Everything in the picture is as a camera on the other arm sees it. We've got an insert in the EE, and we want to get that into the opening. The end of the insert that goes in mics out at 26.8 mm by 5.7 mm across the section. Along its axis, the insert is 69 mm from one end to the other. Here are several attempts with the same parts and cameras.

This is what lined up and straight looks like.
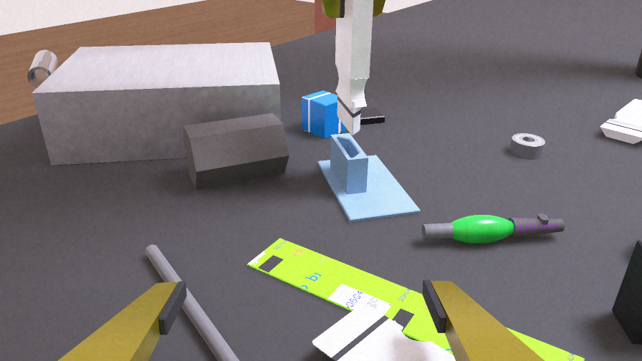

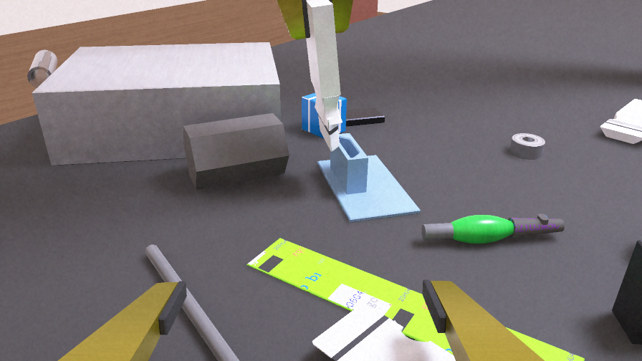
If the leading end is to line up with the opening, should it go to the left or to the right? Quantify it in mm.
right, 9 mm
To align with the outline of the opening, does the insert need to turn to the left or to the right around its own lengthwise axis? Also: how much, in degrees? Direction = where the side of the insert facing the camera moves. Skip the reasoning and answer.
right, 2 deg
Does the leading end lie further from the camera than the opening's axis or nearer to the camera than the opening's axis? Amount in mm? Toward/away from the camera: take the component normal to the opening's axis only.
nearer, 3 mm
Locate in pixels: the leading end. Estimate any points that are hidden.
(330, 140)

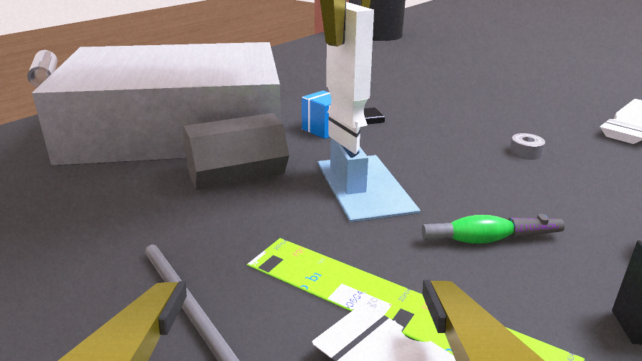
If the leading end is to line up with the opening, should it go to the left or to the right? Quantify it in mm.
right, 1 mm
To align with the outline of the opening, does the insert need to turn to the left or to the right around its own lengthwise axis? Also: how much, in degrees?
left, 16 deg
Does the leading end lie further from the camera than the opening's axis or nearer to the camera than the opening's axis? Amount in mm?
further, 2 mm
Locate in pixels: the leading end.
(346, 143)

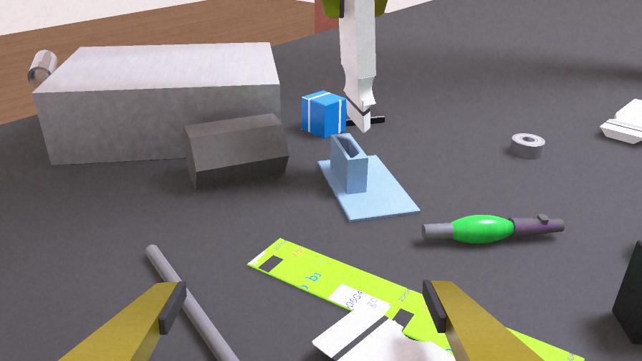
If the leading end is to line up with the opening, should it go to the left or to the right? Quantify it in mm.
left, 5 mm
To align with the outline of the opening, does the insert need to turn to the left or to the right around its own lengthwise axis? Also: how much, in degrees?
left, 1 deg
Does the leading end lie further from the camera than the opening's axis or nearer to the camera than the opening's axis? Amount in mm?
further, 5 mm
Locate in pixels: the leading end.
(360, 122)

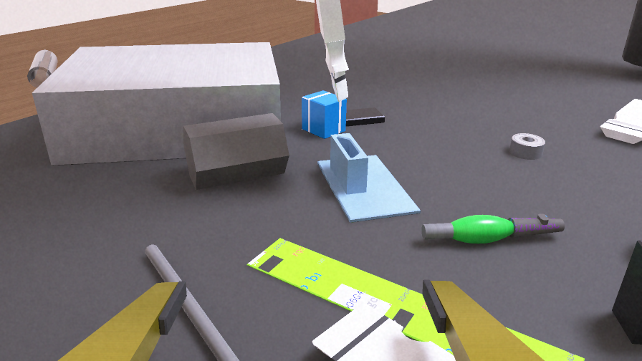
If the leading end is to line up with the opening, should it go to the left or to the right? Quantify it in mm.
right, 5 mm
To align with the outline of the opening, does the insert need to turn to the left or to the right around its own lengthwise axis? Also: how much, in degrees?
right, 10 deg
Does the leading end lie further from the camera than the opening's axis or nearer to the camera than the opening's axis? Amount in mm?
further, 1 mm
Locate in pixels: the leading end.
(340, 93)
